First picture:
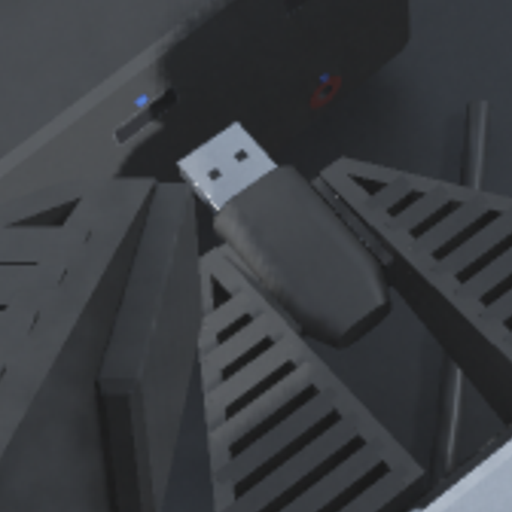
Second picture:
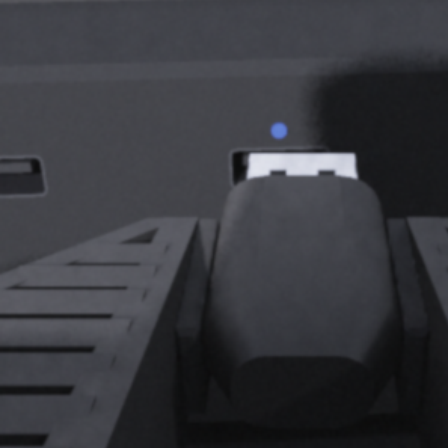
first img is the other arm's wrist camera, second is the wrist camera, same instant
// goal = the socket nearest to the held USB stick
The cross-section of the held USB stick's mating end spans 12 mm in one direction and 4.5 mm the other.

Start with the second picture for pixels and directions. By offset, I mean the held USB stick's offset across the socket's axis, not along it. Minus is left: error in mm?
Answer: 2.7 mm
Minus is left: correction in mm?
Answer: -2.7 mm
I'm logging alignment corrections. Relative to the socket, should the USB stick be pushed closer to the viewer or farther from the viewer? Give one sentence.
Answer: It should be pushed farther from the viewer.
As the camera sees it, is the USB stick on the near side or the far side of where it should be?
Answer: the near side
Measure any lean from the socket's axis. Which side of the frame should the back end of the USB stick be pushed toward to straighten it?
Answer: Right
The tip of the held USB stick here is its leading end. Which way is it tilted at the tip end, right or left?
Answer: right
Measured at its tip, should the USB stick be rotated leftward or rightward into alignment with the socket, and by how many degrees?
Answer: Leftward, 4°
